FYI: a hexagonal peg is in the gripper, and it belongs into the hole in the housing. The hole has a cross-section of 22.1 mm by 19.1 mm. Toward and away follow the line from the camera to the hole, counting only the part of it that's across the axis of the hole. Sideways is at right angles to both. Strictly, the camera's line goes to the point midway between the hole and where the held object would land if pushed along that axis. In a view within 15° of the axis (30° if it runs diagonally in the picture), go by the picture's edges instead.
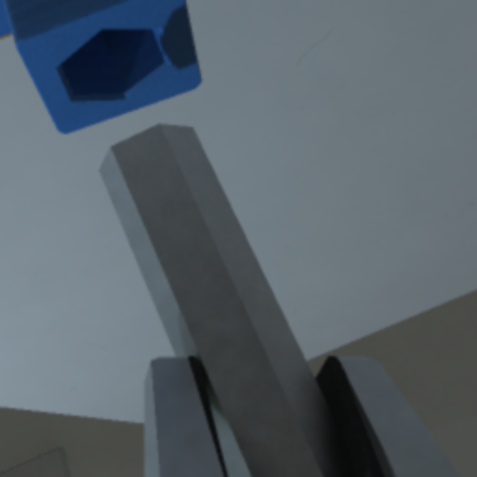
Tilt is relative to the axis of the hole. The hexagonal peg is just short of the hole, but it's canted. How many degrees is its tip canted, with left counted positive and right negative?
+4°

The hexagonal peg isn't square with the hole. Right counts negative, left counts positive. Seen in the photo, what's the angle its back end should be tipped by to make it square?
4°

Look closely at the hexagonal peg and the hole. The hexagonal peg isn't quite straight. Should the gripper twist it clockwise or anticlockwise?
anticlockwise

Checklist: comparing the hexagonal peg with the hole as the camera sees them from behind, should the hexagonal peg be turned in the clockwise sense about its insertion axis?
No

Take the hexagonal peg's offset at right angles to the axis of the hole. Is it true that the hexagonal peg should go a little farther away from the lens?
No

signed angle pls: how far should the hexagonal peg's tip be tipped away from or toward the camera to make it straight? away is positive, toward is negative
+9°
